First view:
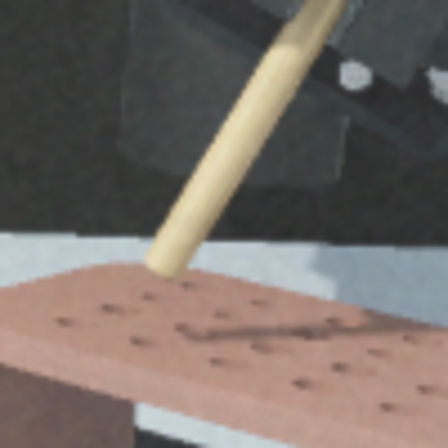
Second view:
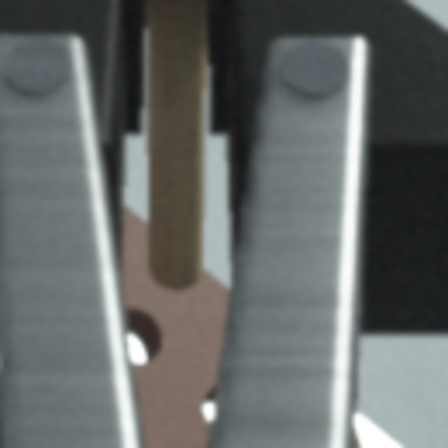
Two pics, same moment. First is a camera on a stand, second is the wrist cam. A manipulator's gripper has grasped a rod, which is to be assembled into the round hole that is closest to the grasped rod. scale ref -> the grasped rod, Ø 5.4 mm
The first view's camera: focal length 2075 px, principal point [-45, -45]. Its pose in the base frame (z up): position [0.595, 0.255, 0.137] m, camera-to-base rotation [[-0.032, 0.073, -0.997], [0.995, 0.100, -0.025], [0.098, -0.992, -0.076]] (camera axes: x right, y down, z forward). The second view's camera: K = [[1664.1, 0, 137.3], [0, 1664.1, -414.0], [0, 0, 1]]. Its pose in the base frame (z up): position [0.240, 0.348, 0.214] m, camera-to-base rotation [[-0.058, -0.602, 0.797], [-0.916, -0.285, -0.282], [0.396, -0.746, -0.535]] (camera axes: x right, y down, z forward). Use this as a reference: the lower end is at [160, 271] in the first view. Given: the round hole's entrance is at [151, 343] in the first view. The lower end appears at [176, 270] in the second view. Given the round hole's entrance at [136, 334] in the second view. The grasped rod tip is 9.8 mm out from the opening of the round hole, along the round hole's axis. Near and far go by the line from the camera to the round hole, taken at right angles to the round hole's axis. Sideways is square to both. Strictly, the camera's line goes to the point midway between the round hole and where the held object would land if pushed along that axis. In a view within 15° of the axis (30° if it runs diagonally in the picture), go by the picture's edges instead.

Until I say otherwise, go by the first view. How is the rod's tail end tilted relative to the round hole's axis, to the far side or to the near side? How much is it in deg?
Near side, 5°

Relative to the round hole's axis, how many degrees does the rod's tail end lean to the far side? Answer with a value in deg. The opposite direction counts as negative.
-5

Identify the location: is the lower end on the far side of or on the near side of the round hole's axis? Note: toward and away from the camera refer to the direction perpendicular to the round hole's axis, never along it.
Near side

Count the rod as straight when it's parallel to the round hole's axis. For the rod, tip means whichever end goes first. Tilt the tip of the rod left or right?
Right

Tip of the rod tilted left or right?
Left
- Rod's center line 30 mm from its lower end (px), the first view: [278, 76]
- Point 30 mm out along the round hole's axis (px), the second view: [267, 167]
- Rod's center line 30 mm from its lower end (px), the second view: [176, 49]
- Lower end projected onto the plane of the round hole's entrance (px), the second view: [136, 321]
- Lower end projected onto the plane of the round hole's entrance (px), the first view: [152, 345]

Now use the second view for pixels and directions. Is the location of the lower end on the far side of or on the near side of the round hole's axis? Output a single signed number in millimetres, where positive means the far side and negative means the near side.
1
